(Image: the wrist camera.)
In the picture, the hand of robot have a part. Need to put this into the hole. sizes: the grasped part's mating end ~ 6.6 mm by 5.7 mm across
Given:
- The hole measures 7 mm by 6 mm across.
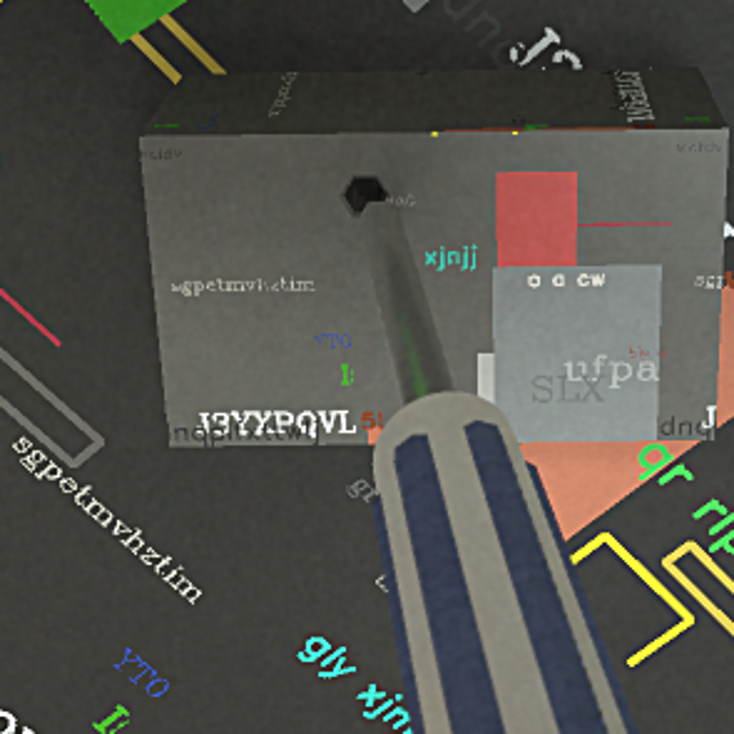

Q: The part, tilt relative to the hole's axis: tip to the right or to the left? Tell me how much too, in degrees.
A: 11° left
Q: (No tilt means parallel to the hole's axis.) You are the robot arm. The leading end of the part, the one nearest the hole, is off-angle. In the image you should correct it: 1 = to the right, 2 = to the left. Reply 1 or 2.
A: 1
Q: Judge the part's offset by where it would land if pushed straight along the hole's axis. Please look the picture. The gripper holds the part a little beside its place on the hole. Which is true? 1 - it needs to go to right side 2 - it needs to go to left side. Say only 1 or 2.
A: 2
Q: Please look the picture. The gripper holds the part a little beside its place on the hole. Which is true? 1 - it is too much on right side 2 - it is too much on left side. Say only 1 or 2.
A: 1
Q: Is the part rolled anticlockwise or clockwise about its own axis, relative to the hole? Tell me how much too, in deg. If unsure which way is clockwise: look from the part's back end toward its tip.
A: 1° clockwise
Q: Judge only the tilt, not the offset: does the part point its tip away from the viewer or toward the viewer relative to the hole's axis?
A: Away
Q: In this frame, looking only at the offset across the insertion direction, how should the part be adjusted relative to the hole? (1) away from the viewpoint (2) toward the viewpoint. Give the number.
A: 2
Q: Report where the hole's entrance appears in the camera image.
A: (365,196)
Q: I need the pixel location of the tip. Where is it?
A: (378,217)
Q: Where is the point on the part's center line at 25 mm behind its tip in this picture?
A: (398,288)
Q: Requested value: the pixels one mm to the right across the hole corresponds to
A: 6.4
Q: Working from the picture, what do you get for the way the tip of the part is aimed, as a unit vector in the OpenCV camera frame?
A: [-0.19, -0.29, 0.94]
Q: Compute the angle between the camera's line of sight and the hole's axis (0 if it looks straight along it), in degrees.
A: 24
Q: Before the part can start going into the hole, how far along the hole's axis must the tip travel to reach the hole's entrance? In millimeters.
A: 2.3 mm
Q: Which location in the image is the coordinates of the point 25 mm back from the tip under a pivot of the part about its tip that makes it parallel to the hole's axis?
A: (364,291)
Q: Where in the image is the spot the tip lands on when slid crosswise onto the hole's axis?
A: (364,202)
